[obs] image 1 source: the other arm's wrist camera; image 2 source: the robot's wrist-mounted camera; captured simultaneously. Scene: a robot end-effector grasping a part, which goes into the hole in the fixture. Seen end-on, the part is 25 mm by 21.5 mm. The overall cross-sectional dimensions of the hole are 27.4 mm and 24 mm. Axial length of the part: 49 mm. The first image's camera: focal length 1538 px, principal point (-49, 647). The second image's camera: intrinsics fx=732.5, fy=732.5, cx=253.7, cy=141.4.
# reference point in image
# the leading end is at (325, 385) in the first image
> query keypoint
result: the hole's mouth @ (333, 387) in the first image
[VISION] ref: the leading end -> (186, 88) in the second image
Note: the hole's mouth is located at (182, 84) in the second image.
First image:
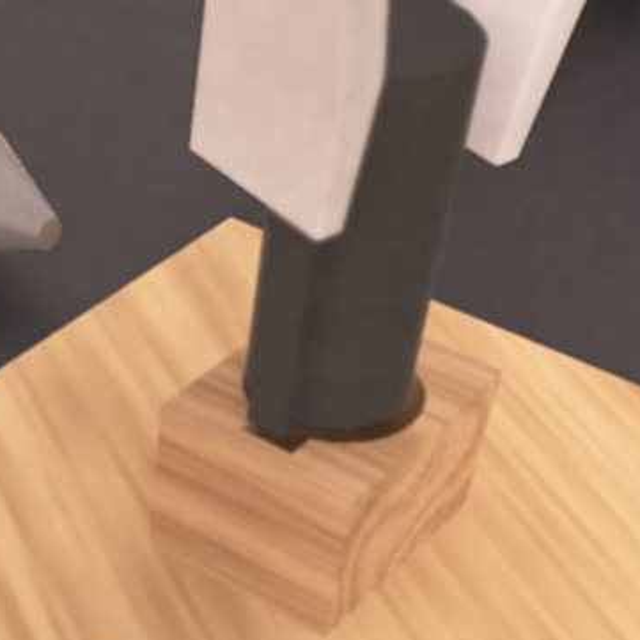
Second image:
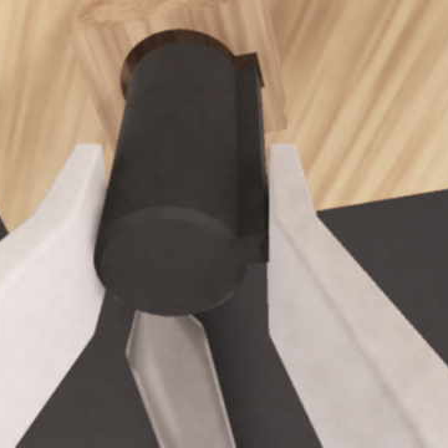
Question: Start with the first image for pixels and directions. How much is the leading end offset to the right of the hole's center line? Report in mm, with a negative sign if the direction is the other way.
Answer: -1
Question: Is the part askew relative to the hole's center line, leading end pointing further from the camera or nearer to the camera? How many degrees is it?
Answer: 0°
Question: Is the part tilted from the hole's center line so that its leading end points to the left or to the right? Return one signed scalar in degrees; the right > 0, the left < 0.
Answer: 0
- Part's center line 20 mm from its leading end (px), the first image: (349, 252)
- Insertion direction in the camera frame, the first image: [0.02, 0.70, 0.71]
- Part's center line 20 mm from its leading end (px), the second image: (180, 149)
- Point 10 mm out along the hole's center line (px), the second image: (179, 113)
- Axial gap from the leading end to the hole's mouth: 0 mm
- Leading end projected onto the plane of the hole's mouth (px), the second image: (186, 88)
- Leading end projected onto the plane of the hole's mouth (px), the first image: (325, 386)
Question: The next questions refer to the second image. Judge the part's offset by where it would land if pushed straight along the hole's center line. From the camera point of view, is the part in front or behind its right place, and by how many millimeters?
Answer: Behind, 1 mm
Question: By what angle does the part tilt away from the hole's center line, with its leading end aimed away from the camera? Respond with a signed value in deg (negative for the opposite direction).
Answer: 0
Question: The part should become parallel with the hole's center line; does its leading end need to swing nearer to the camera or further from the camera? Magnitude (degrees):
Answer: 0°
